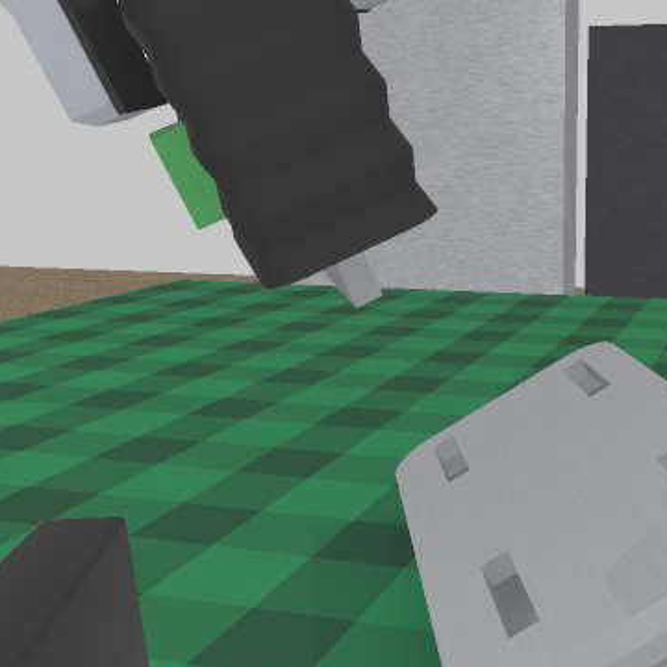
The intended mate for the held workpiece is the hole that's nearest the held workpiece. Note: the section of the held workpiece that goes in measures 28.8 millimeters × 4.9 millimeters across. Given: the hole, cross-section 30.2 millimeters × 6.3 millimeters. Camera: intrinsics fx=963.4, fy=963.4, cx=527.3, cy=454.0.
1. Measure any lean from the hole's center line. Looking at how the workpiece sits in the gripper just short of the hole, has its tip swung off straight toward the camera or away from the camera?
Its tip has swung 7° away from the camera.
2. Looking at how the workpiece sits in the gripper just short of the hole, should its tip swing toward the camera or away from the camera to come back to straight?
Its tip should swing 7° toward the camera.
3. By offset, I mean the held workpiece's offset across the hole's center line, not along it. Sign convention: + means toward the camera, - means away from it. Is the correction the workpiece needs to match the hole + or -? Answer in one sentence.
The correction is +.
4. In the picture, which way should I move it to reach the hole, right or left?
left
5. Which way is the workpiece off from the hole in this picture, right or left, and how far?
Right, 6 mm
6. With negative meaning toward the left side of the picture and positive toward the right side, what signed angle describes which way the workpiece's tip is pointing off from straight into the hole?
-7°
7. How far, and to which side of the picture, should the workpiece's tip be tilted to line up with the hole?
7° to the right
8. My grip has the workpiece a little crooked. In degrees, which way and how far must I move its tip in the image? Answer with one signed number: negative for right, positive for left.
-7°
